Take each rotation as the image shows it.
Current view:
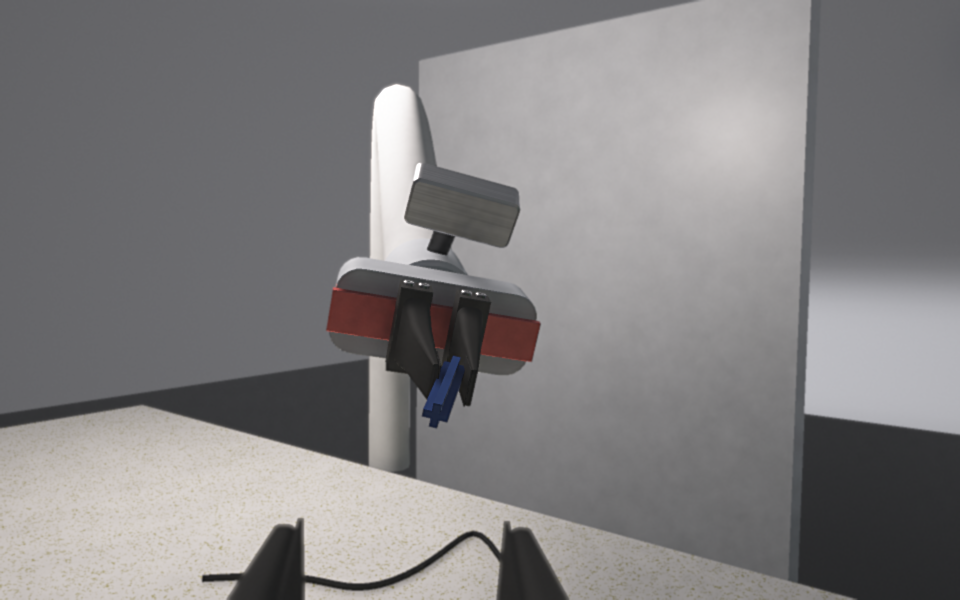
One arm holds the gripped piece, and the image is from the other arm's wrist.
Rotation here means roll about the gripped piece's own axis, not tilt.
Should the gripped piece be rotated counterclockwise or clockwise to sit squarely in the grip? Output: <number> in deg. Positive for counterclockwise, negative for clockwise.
-0.4
